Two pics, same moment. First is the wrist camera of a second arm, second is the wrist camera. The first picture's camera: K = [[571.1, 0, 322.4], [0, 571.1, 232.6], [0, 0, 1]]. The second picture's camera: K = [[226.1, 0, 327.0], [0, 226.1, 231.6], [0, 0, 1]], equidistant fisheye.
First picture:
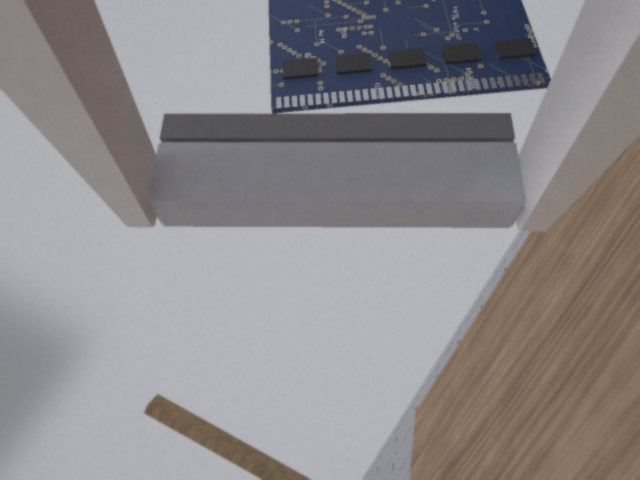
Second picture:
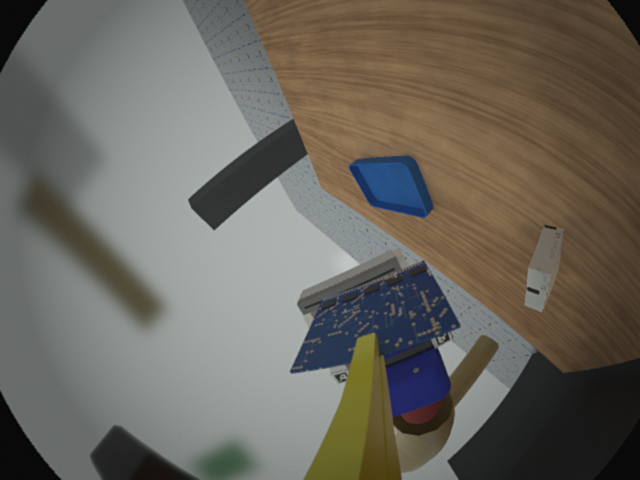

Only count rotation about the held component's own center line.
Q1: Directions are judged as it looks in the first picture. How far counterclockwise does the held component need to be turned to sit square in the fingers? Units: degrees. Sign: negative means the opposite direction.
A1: 0
